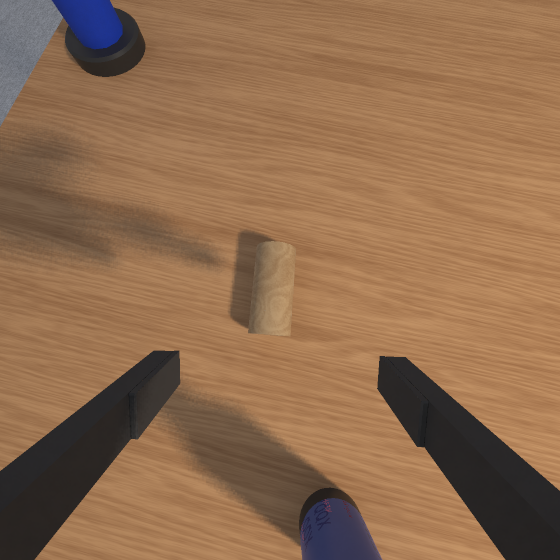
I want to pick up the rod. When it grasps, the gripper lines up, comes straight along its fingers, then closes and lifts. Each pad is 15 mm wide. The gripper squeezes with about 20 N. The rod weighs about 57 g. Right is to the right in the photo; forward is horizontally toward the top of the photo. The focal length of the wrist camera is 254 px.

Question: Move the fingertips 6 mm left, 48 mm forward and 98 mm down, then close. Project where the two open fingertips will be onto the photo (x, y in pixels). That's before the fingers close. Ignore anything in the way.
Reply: (222, 296) and (322, 298)

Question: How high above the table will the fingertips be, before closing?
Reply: 40 mm

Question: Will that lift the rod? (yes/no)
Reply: no
